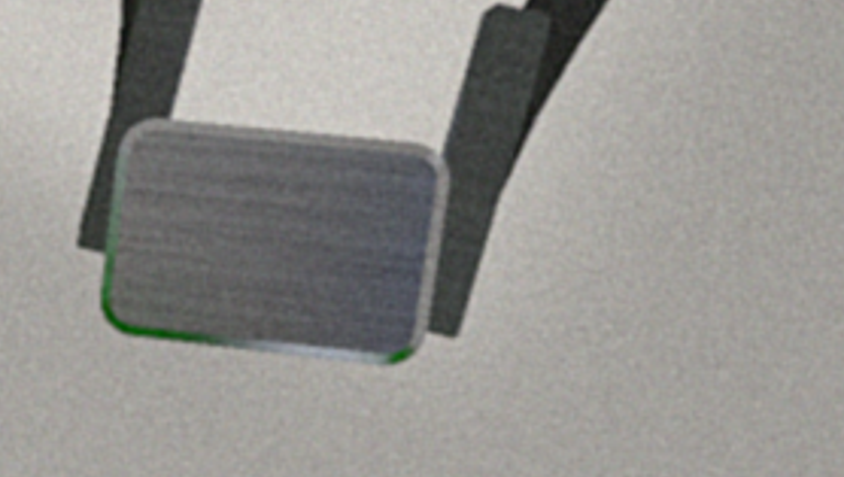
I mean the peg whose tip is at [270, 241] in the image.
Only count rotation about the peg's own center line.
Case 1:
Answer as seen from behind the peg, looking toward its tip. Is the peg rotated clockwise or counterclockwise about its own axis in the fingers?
clockwise
